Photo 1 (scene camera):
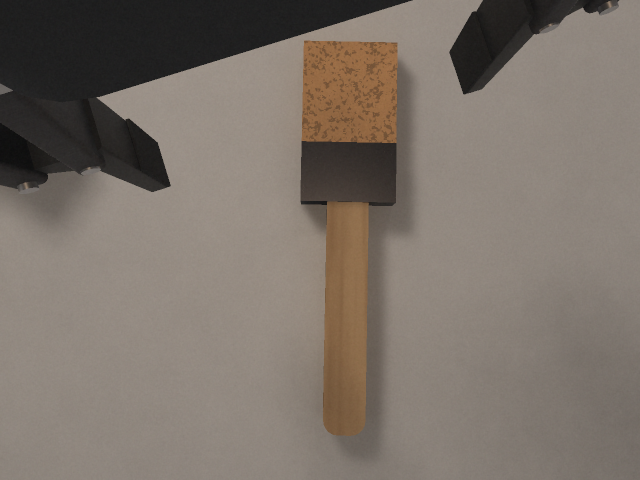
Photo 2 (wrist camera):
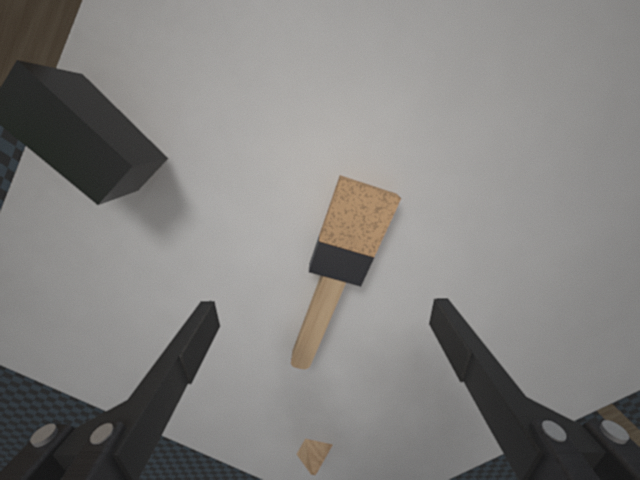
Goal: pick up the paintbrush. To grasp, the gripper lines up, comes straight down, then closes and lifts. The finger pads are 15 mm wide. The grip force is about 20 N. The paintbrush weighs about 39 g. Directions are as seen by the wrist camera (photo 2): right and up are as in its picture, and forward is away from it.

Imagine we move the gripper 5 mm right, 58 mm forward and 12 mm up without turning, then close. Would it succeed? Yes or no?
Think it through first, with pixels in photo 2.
Open fingertips: (258, 272) and (402, 270)
Their height above the table: 18 mm
Way in: clear.
Between the pads: nothing. They close 5 mm short of it.
Answer: No

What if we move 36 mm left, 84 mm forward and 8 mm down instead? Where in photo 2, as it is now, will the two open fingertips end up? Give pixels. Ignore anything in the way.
(215, 293) and (340, 291)

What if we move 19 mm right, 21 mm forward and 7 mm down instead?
(267, 315) and (449, 313)
